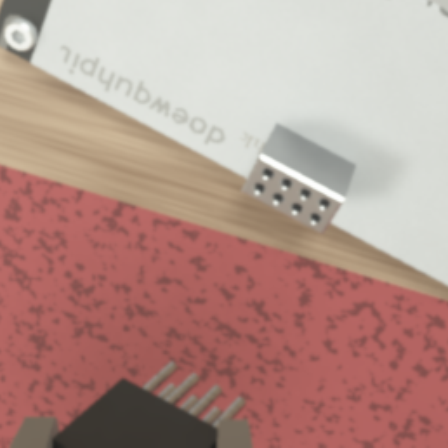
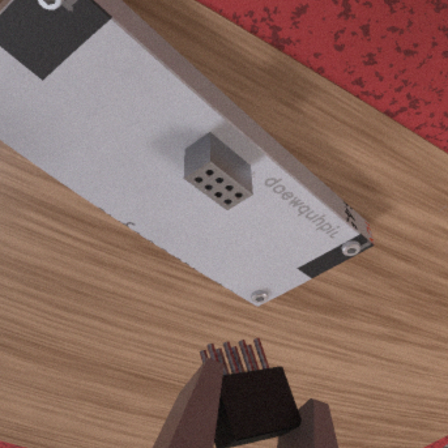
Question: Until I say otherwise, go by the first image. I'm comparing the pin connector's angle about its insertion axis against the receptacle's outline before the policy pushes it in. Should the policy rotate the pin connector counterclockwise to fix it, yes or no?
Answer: No.
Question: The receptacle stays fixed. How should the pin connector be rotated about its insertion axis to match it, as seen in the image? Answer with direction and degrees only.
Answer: clockwise 23 degrees
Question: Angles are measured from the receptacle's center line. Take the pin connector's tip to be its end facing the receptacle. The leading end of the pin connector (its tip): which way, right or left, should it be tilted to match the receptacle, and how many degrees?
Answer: Left, 18°
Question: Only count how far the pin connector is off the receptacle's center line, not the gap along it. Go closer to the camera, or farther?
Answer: Closer.
